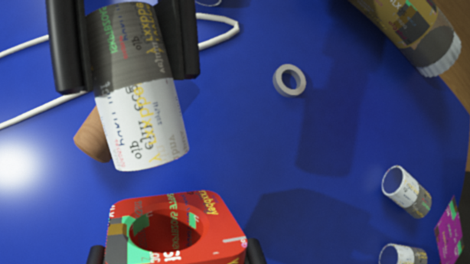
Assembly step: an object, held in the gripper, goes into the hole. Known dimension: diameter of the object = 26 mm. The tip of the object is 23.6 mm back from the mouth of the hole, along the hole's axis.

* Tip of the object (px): (152, 157)
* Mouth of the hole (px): (165, 224)
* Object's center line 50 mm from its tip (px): (114, 17)
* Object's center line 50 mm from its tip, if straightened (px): (138, 9)
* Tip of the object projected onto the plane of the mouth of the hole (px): (158, 215)

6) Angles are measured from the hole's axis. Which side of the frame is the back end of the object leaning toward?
Left

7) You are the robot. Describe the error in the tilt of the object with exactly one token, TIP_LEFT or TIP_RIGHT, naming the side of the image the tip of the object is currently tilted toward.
TIP_RIGHT

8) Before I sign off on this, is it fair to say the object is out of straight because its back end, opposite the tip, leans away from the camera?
Yes

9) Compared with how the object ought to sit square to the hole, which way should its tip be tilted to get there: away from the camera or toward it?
Away from the camera

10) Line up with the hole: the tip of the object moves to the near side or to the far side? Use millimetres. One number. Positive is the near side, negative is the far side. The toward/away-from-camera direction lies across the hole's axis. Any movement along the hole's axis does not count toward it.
6.4

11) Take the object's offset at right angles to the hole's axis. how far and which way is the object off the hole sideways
2.5 mm left

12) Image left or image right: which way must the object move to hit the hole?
Image right

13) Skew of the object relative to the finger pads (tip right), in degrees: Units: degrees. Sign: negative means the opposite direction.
6
